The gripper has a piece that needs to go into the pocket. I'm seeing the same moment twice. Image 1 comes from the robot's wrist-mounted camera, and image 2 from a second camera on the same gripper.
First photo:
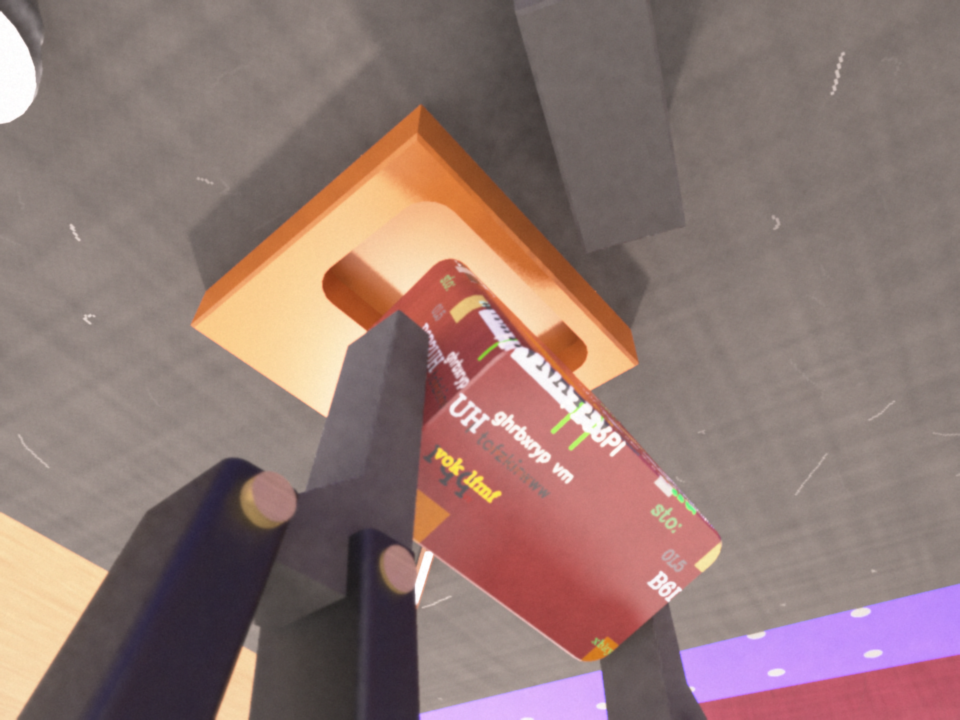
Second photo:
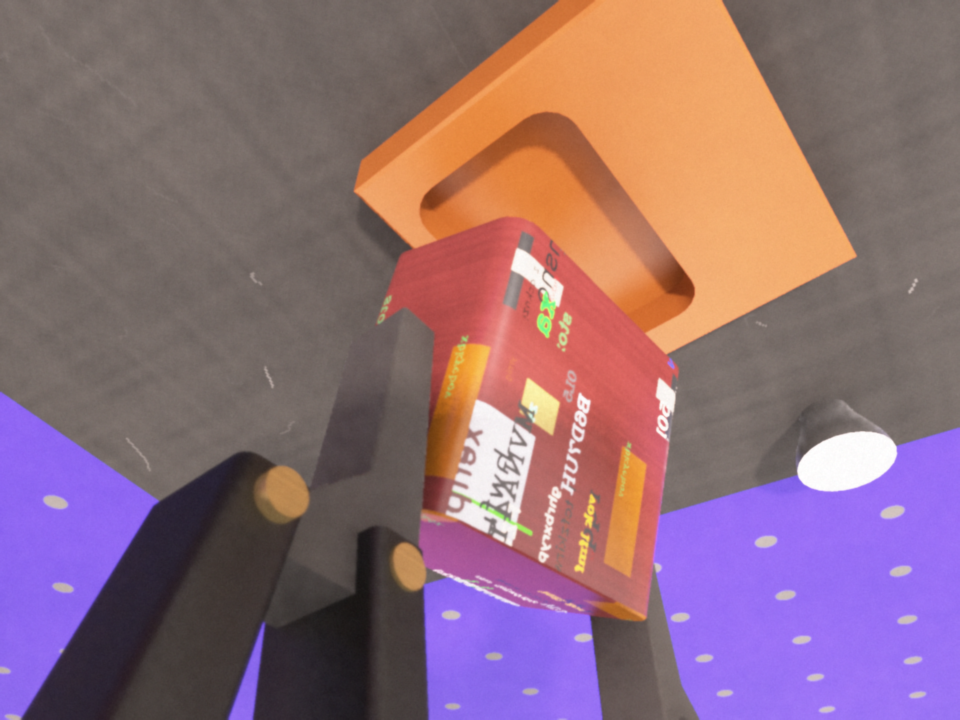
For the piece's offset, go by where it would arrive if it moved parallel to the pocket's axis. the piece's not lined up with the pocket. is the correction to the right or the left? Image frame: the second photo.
to the right
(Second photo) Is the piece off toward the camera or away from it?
toward
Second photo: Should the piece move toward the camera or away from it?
away
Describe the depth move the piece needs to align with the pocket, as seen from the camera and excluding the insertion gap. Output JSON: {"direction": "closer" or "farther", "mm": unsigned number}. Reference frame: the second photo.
{"direction": "farther", "mm": 1.6}
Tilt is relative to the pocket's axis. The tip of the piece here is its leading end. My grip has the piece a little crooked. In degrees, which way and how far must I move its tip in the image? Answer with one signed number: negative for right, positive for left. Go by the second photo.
17°
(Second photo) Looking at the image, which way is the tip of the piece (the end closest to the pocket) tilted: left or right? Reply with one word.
right
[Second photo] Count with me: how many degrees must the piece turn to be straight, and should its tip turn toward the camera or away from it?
18 degrees, away from the camera.
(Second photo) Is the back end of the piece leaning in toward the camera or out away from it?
away
